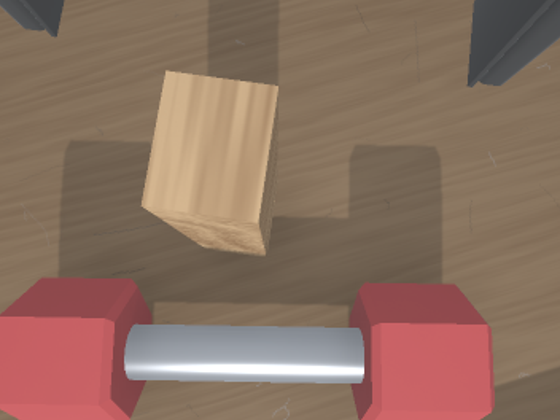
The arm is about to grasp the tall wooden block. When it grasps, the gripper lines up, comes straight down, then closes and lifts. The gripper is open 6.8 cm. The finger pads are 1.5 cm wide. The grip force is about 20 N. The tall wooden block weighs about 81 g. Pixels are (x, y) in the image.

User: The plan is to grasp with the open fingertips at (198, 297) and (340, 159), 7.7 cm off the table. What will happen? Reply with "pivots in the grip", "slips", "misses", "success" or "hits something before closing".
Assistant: slips
